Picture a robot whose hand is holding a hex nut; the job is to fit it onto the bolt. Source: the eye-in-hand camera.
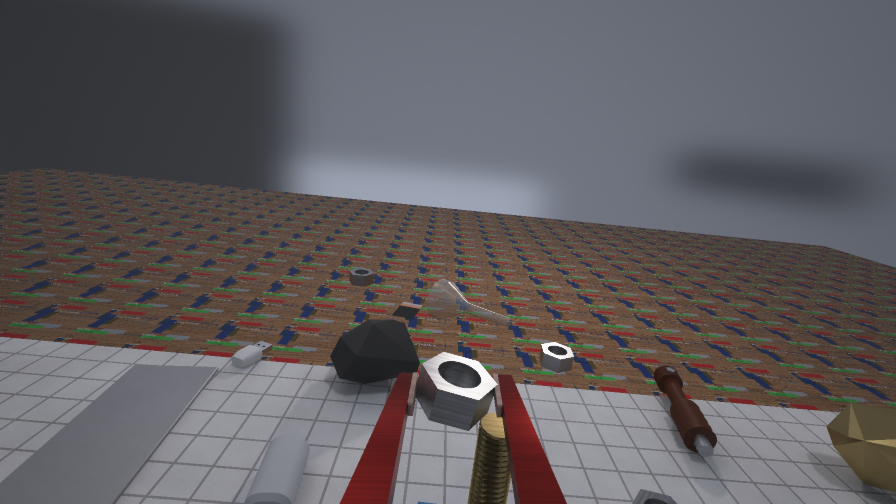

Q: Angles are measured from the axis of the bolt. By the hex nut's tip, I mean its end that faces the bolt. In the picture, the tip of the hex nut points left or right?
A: left
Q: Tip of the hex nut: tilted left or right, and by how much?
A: Left by 9°
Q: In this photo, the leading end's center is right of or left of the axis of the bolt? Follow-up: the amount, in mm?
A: Left, 20 mm
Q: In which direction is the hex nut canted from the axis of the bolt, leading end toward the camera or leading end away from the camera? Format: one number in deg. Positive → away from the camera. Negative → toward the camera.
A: -1
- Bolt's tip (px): [499, 424]
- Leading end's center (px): [450, 403]
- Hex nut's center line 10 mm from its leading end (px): [457, 382]
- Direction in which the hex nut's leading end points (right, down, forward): [-0.26, 0.93, 0.27]
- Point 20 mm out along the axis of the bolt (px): [506, 380]
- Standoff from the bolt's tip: 7 mm
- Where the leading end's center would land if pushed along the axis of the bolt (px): [448, 419]
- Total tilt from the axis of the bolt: 9°
